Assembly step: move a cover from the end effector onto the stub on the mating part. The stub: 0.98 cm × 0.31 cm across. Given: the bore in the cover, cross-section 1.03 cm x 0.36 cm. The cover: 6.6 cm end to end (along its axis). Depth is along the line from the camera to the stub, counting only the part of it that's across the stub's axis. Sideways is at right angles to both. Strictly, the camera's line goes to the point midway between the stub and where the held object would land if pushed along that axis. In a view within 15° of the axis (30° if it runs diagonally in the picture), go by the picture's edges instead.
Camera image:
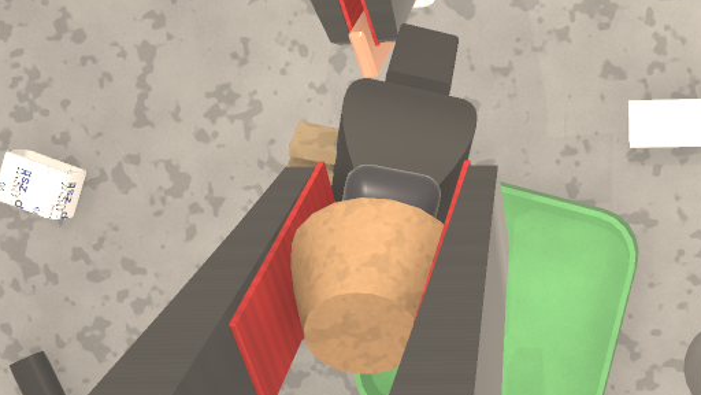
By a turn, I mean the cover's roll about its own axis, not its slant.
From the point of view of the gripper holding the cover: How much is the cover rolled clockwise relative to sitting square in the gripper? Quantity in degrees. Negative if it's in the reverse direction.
19

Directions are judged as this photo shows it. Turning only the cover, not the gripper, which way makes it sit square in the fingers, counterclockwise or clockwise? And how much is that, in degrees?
counterclockwise, 19°

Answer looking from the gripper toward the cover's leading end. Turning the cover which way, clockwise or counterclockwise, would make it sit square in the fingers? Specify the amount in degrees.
counterclockwise, 19°

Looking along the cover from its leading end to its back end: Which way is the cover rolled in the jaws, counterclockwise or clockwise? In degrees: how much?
counterclockwise, 19°
